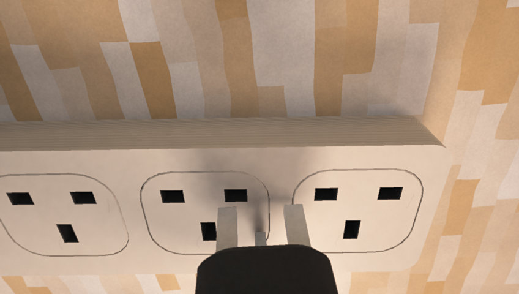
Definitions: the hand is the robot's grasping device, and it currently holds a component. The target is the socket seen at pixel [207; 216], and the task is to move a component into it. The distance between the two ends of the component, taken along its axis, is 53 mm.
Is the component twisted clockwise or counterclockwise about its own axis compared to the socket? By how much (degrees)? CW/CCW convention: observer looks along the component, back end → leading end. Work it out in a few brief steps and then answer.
Across its leading end, its midline runs from (220, 227) to (299, 223)
Matched to the socket, that would run from (220, 227) to (299, 222)
So it's rolled about 1° clockwise
=> Clockwise, 1°

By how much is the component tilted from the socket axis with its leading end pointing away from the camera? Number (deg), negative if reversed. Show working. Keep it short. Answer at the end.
Leading end at (260, 225)
20 mm back along its center line: (264, 278)
If it were straight, that would be at (260, 272)
The difference has a component of 7.1 px away from the camera
At about 2.14 px/mm, that's 7.1 / 2.14 = 3.3 mm
Its back end leans asin(3.3 / 20) = 9° that way, so its leading end points toward the camera
=> -9

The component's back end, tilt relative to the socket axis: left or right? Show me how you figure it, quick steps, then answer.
Leading end at (260, 225)
20 mm back along its center line: (264, 278)
If it were straight, that would be at (260, 272)
The difference has a component of 5.1 px right
At about 3.23 px/mm, that's 5.1 / 3.23 = 1.6 mm
Its back end leans asin(1.6 / 20) = 5° that way, so its leading end points left
=> Right
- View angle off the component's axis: 55°
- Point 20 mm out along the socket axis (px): (197, 262)
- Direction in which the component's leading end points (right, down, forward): [-0.06, -0.65, 0.76]
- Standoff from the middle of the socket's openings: 2.1 mm
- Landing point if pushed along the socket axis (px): (260, 220)
